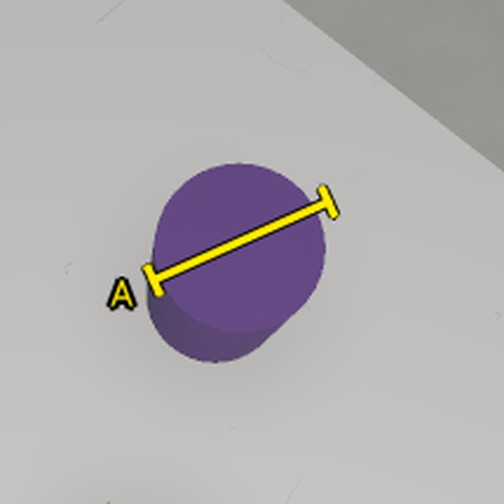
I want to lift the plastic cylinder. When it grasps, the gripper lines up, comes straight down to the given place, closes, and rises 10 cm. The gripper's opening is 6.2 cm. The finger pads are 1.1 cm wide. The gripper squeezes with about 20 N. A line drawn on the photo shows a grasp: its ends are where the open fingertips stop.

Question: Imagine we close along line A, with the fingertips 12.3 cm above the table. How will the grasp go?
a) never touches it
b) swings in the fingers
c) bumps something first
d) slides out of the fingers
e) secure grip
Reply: a
